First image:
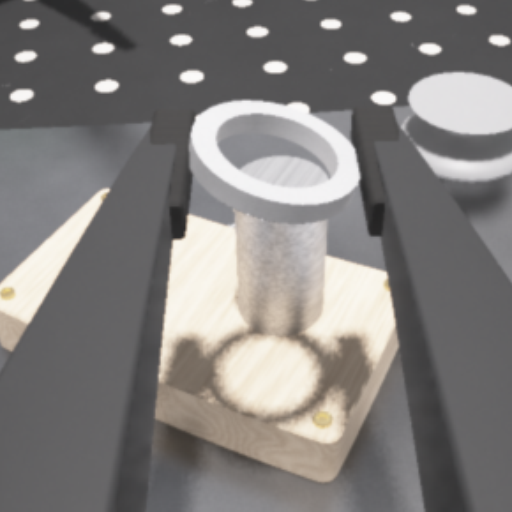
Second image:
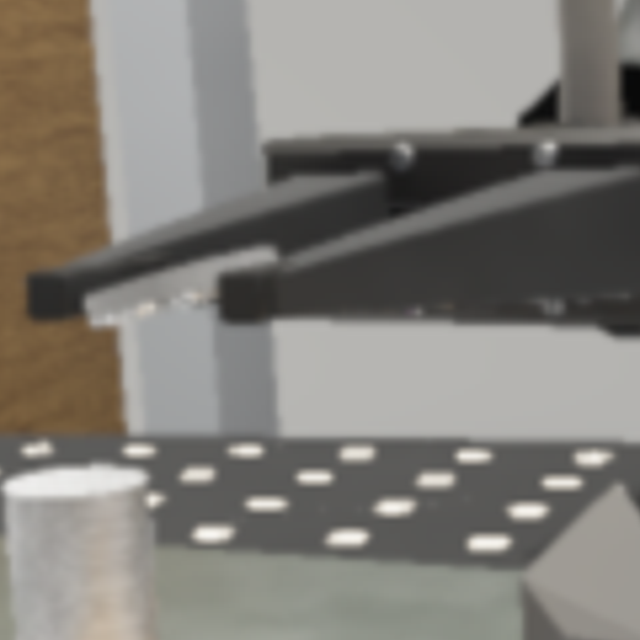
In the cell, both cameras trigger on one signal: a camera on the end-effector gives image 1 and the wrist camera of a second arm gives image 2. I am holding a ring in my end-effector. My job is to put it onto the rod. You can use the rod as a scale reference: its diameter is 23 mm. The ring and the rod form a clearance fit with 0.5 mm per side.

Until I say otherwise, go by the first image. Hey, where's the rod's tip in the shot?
x=281, y=183
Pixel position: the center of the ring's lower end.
x=271, y=168
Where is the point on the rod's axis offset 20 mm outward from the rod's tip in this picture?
x=281, y=112
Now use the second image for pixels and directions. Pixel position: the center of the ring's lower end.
x=186, y=301
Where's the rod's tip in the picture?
x=75, y=481
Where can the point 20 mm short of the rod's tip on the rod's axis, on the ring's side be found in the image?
x=65, y=356
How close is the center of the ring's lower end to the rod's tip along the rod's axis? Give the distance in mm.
25.1 mm
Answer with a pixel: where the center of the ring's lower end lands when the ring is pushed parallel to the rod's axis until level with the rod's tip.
x=197, y=449
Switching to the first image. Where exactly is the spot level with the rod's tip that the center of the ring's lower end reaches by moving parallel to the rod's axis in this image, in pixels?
x=272, y=265
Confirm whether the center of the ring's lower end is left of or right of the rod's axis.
Left
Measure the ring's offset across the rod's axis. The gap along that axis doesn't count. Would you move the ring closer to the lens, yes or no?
No
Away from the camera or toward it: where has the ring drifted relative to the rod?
Toward it
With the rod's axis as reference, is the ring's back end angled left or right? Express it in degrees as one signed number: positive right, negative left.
14
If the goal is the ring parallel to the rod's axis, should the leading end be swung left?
No
